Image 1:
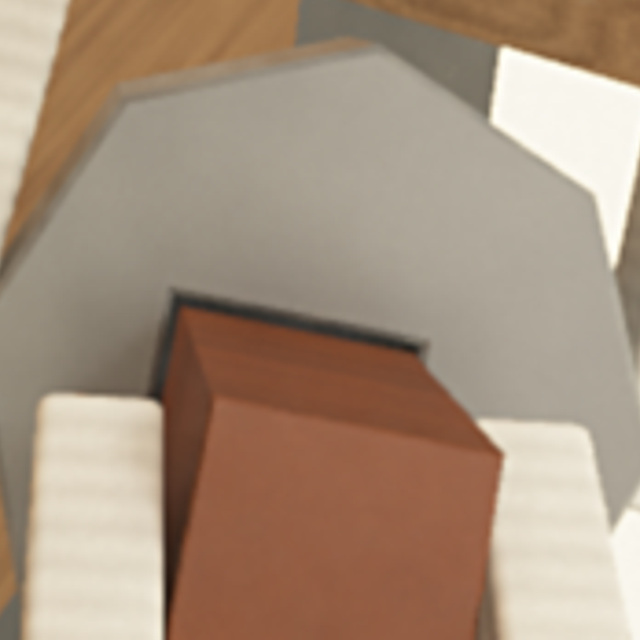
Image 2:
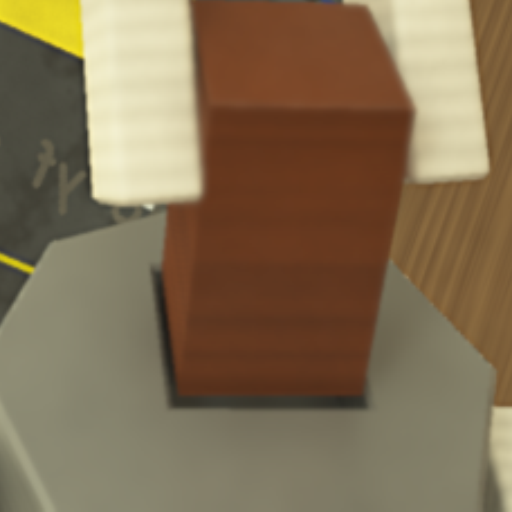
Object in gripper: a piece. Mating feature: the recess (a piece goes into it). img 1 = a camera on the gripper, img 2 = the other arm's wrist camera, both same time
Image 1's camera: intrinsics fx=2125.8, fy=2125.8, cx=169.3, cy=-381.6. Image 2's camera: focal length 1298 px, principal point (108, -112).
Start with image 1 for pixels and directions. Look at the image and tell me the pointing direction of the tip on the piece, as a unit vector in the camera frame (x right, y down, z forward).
[-0.05, 0.16, 0.99]
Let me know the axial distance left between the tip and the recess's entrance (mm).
0 mm
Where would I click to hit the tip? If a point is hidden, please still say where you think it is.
(274, 453)
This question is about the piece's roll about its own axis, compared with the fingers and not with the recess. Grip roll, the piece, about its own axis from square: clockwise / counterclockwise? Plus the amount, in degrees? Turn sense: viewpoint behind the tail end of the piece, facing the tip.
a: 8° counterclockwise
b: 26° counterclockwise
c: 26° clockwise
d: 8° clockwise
d
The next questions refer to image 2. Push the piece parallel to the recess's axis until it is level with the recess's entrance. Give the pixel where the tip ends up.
(255, 332)
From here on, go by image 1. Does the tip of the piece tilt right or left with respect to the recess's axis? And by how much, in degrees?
0°
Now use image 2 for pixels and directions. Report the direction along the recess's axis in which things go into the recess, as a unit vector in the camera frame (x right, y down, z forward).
[-0.06, 0.91, 0.42]
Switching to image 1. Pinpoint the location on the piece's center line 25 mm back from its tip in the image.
(321, 558)
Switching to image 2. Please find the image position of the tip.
(256, 329)
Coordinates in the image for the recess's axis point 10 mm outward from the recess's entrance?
(268, 243)
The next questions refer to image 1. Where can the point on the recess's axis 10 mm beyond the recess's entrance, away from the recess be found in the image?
(290, 489)
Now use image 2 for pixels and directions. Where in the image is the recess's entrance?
(256, 332)
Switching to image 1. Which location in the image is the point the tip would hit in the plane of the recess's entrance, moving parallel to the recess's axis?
(273, 451)
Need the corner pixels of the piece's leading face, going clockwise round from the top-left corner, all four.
(180, 305), (414, 353), (370, 602), (131, 554)
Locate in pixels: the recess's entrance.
(273, 451)
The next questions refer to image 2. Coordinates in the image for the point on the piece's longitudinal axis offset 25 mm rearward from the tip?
(289, 94)
